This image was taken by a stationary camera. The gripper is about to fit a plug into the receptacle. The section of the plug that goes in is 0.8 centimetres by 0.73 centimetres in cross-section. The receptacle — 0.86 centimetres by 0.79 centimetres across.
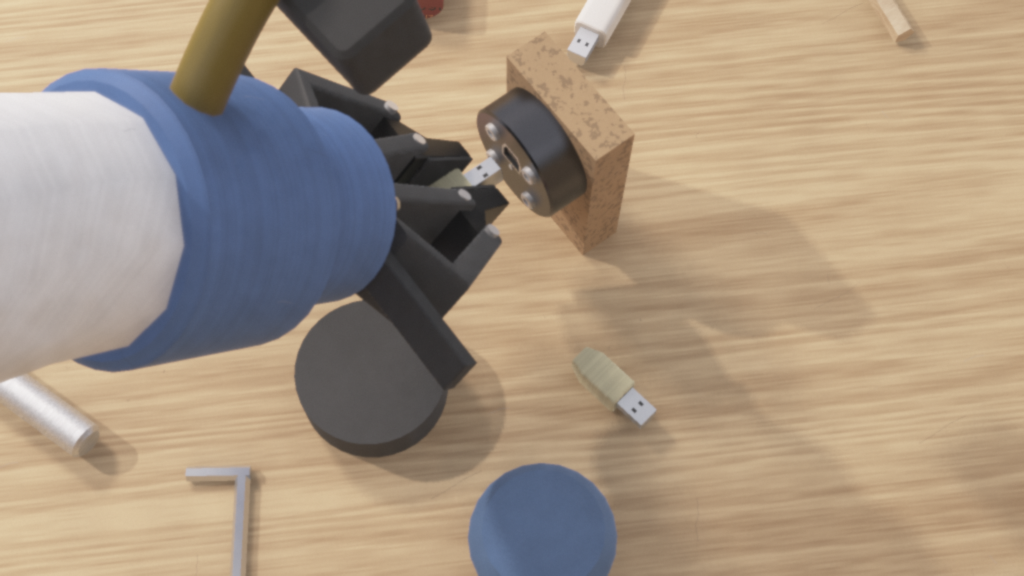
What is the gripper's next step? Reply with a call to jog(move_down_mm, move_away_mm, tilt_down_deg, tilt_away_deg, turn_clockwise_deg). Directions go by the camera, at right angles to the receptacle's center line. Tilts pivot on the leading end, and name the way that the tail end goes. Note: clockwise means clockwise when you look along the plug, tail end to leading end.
jog(0.3, 0.1, 0, 0, 0)

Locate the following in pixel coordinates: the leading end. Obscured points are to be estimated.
[496, 167]

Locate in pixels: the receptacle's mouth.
[511, 157]

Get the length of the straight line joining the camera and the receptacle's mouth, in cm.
46.7 cm

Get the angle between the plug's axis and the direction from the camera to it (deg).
75°

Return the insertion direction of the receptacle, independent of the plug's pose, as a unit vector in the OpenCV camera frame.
[0.80, -0.56, 0.22]

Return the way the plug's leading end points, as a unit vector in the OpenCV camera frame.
[0.80, -0.56, 0.22]

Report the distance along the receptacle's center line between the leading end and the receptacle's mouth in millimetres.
6 mm

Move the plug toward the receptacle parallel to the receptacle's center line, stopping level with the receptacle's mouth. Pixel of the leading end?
[511, 157]

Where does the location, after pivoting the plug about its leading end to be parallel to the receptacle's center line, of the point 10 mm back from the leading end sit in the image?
[472, 183]

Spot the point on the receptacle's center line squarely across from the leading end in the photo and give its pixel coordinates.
[496, 167]
